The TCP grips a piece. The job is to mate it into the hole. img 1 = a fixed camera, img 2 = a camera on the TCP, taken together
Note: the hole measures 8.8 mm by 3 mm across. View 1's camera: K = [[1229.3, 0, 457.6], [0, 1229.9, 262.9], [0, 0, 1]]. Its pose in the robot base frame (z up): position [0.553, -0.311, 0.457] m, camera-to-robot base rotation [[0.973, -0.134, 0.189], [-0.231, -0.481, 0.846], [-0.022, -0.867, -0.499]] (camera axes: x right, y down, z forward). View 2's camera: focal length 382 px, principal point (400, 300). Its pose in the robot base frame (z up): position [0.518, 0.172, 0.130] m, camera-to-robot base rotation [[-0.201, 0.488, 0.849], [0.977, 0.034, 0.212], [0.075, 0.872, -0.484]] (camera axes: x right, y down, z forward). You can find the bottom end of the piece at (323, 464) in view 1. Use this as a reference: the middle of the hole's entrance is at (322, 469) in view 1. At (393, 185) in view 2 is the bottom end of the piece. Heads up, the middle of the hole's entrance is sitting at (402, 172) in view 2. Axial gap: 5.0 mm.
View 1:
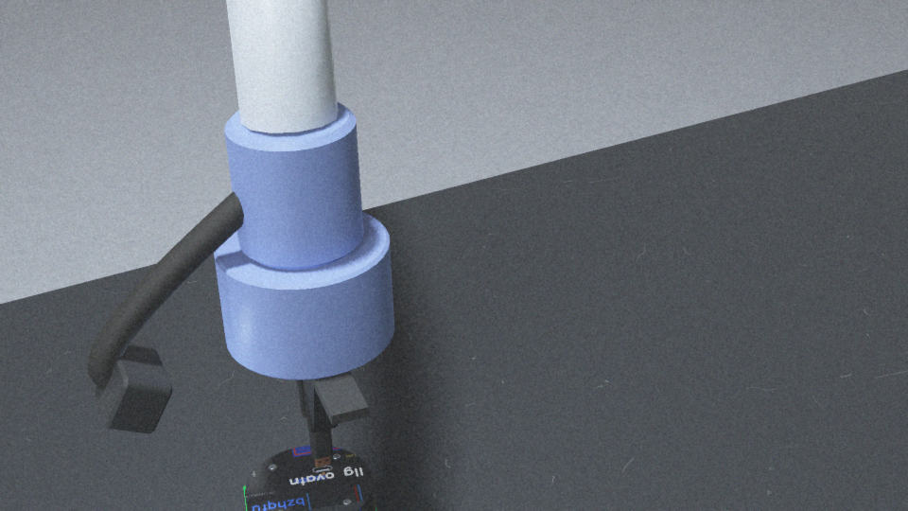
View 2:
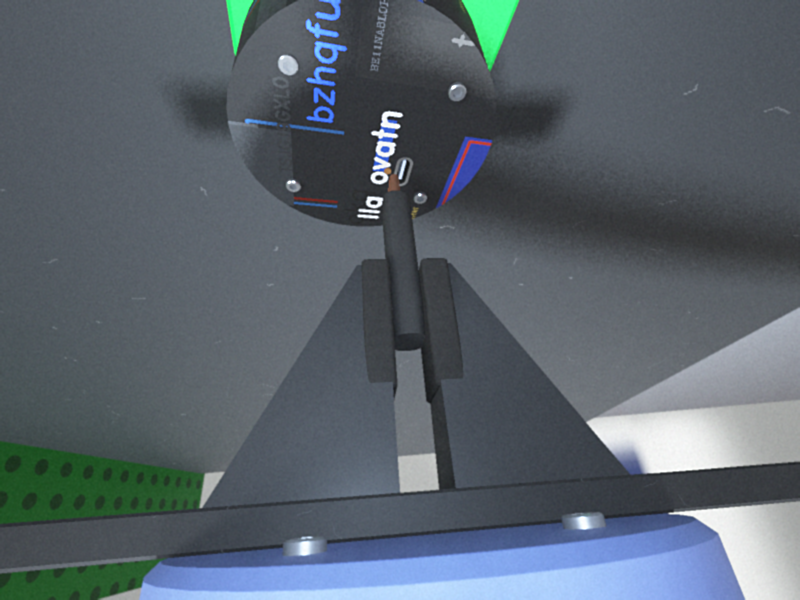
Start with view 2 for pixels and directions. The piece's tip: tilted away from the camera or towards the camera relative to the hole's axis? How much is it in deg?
0 deg

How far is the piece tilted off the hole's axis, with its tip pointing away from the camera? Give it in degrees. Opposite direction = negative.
0

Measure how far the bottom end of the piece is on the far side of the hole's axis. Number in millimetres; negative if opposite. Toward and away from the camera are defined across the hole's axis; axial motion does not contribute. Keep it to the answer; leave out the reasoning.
-0.4

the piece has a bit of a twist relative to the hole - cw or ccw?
ccw

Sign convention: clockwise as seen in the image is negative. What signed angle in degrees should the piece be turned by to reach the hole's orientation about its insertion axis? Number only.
-8
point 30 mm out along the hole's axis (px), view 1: (317, 422)
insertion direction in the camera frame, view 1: [0.02, 0.87, 0.50]
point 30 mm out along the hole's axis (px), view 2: (412, 260)
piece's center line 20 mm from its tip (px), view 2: (399, 244)
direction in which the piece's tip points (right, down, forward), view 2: [-0.08, -0.87, 0.48]
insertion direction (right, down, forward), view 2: [-0.07, -0.87, 0.48]
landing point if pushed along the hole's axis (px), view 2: (392, 172)
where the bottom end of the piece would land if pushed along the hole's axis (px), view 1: (324, 472)
